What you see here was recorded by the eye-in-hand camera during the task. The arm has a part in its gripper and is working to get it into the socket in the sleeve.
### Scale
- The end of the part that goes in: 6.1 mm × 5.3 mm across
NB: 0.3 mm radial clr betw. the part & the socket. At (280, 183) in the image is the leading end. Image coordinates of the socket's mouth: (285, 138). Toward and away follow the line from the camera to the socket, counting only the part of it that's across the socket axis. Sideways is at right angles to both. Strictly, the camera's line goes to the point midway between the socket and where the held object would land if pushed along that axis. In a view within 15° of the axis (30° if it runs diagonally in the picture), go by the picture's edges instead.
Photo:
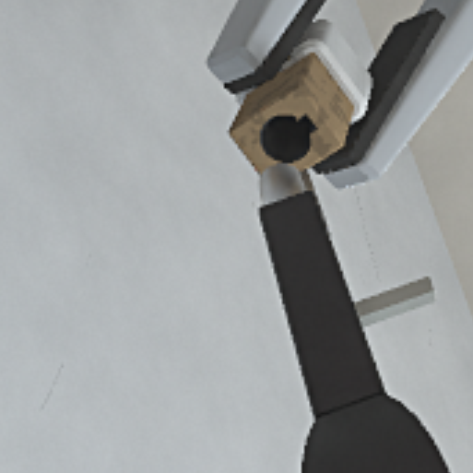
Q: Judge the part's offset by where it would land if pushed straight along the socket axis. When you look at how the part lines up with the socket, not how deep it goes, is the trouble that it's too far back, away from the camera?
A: Yes

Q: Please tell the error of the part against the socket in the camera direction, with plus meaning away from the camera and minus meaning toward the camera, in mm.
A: +2 mm

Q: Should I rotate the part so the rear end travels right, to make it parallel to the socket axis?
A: no
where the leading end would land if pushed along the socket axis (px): (289, 157)
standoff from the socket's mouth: 8 mm
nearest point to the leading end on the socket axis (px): (275, 163)

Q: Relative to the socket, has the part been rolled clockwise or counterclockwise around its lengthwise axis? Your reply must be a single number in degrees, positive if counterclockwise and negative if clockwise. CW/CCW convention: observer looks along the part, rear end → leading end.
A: -19.6

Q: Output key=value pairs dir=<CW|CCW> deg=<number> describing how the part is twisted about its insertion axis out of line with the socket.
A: dir=CW deg=19.6
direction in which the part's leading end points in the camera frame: [-0.24, -0.29, 0.93]
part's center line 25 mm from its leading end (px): (313, 287)
